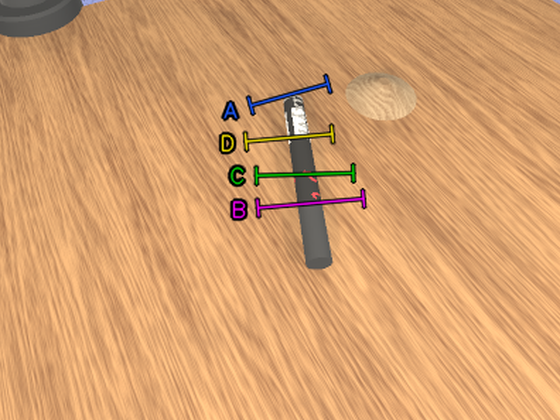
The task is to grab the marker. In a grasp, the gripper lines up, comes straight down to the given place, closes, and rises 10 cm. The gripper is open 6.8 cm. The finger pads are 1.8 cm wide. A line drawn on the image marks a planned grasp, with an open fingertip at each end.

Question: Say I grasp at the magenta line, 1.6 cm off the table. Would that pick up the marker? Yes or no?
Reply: No
